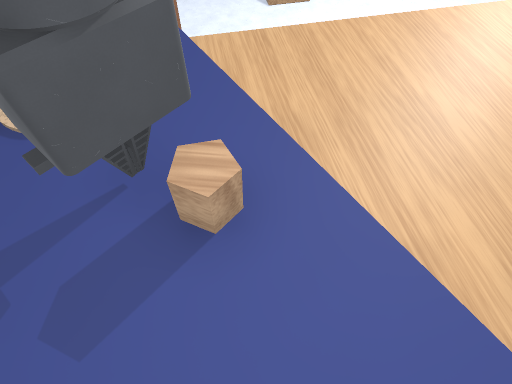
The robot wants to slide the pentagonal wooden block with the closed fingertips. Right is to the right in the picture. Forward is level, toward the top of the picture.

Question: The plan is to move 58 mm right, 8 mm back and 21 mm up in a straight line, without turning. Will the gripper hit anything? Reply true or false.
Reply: true
